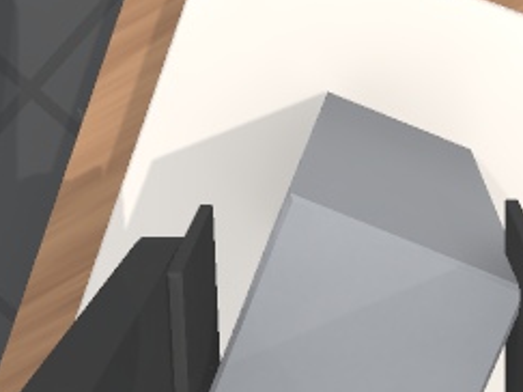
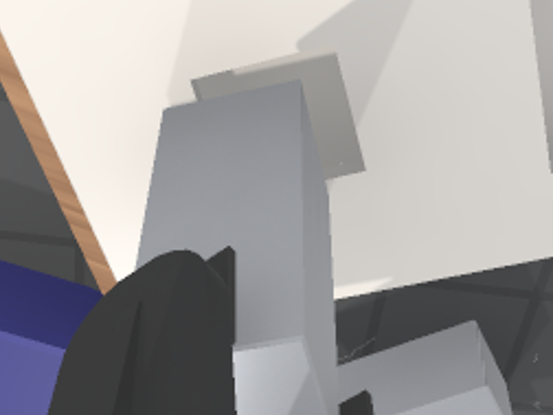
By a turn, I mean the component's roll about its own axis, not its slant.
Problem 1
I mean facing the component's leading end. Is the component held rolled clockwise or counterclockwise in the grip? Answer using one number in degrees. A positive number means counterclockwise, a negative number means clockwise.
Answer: 23
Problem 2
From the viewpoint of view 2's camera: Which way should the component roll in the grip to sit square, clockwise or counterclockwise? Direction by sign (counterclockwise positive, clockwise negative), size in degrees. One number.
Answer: 23
